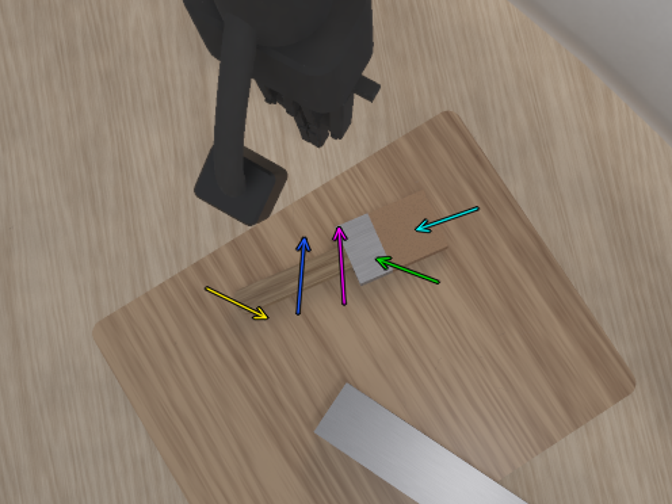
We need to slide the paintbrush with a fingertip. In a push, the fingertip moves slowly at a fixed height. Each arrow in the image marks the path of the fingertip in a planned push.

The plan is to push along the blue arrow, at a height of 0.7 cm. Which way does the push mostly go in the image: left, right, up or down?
up

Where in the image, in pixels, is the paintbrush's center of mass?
(355, 254)

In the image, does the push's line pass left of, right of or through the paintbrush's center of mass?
Left of it

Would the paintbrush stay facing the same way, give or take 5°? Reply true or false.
false
